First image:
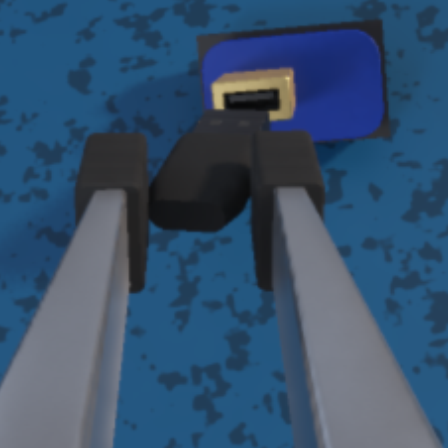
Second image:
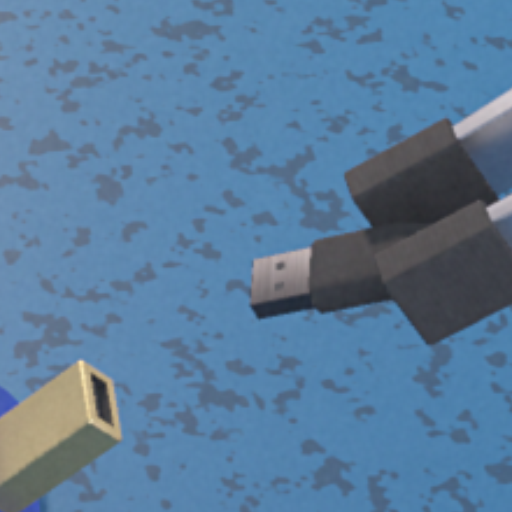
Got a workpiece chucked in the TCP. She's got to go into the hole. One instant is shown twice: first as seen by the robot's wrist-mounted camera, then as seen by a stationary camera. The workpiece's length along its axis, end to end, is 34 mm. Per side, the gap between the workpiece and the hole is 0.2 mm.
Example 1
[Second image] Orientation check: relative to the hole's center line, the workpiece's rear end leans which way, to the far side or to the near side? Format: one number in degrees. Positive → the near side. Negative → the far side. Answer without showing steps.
-3.7

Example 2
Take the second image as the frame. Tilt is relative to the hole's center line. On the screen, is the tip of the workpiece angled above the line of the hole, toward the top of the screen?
Yes
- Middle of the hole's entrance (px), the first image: x=251, y=101
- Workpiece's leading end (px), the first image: x=238, y=120
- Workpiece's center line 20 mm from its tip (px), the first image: x=209, y=172
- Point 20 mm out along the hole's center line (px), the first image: x=245, y=110
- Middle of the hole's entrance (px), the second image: x=101, y=399
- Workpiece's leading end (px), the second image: x=255, y=289
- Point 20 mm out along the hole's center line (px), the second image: x=177, y=345
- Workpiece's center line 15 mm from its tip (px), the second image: x=331, y=273
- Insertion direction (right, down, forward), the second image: [-0.62, 0.56, 0.55]
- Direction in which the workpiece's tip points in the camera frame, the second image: [-0.82, 0.22, 0.52]
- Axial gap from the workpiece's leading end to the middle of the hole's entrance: 39.9 mm
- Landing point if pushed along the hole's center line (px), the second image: x=101, y=399
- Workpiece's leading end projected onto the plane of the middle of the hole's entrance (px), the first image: x=251, y=100
